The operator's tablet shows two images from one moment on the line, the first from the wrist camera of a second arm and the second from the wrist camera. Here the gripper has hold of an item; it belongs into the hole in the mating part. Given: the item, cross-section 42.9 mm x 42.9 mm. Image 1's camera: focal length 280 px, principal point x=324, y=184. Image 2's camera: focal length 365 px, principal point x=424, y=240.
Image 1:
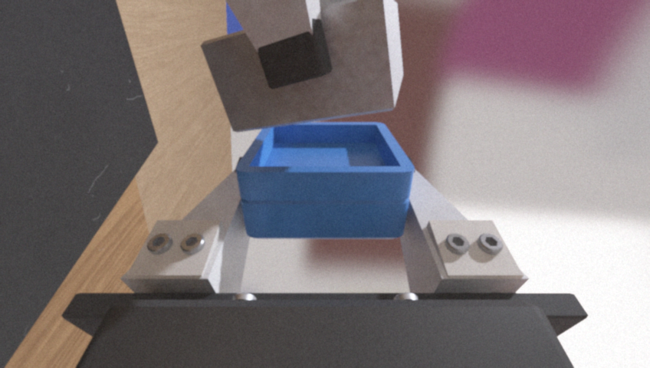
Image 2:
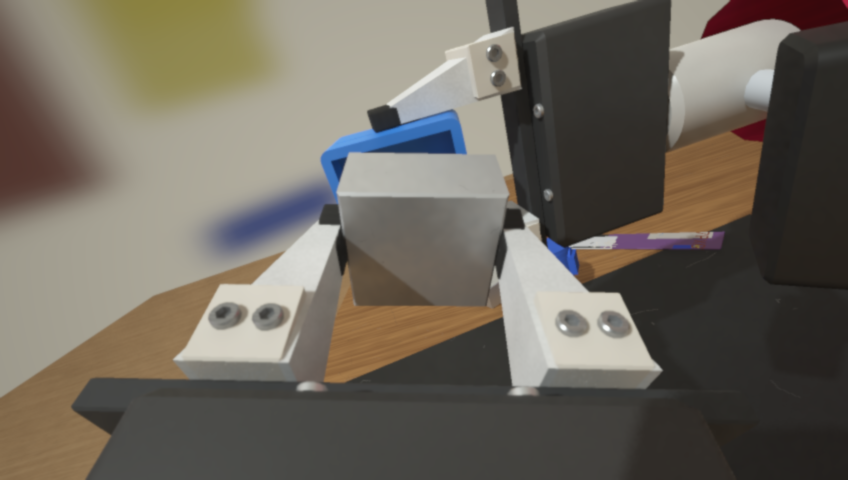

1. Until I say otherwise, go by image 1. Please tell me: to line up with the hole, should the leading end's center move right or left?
left

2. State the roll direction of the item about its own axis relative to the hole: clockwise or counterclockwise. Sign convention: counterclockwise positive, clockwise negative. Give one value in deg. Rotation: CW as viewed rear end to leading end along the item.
-16

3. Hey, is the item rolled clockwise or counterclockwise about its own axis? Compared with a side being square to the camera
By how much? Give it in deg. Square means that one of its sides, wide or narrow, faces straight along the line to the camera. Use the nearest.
clockwise, 18°

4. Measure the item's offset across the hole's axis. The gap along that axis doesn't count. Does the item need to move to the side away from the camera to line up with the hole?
Yes

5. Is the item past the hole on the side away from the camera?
No

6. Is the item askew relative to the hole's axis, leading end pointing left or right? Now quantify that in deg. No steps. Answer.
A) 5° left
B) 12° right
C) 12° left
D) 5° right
B

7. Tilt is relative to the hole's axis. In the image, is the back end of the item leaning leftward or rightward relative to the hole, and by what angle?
Leftward, 12°
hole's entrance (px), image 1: x=325, y=141
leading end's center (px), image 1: x=328, y=101
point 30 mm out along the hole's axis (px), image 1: x=325, y=47
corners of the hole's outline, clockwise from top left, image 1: x=273, y=124, x=376, y=124, x=401, y=166, x=248, y=166
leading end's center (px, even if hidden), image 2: x=421, y=212
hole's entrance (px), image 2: x=406, y=202
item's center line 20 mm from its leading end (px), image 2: x=421, y=252
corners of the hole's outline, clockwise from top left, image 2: x=330, y=160, x=450, y=129, x=475, y=240, x=370, y=263
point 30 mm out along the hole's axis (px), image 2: x=398, y=240
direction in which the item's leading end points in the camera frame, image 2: [-0.01, -0.64, 0.77]
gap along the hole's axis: 15.1 mm
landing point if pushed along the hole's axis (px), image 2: x=423, y=195
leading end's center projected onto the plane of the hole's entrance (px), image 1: x=328, y=148

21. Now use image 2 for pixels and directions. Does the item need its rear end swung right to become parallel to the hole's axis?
no

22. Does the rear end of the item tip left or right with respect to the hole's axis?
right
